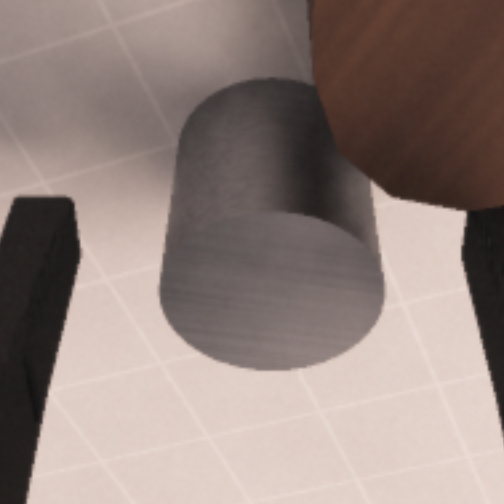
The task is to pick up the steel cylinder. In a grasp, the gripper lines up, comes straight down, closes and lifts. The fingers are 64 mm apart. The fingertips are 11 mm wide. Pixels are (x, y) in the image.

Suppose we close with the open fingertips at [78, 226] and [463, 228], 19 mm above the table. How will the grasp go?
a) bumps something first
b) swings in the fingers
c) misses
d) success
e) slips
d
